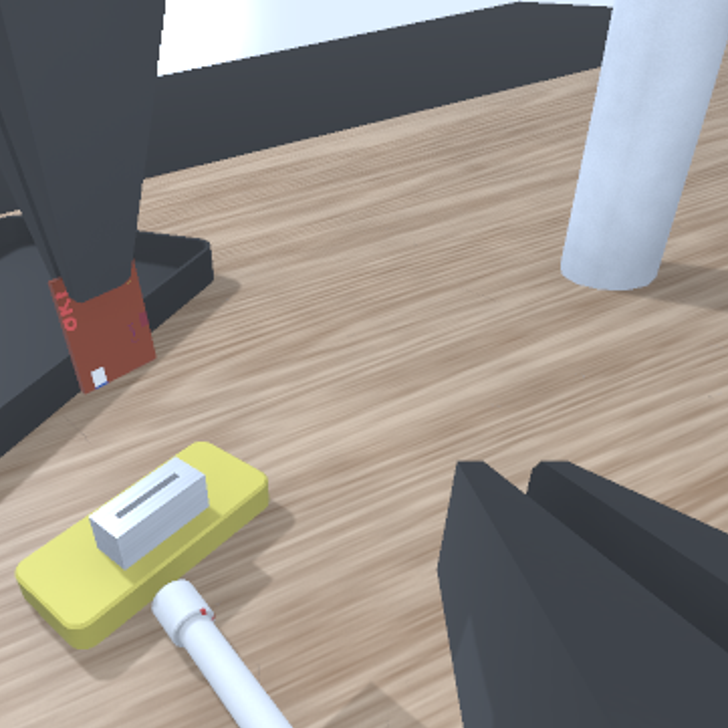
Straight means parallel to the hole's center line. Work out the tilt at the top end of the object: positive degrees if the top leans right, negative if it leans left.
-3°
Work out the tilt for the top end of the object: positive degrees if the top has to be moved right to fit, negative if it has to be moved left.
+3°
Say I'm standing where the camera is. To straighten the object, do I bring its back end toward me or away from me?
Toward
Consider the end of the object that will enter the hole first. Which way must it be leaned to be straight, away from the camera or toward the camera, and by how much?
Away from the camera, 5°
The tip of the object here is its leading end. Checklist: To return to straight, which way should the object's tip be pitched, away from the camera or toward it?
The tip should be pitched 5° away from the camera.
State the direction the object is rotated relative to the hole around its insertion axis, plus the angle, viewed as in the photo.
clockwise, 4°
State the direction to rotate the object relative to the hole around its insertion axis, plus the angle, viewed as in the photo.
counterclockwise, 4°
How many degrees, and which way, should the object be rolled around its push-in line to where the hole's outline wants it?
4° counterclockwise.
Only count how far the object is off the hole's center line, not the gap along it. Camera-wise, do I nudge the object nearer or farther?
nearer
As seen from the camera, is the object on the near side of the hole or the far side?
far
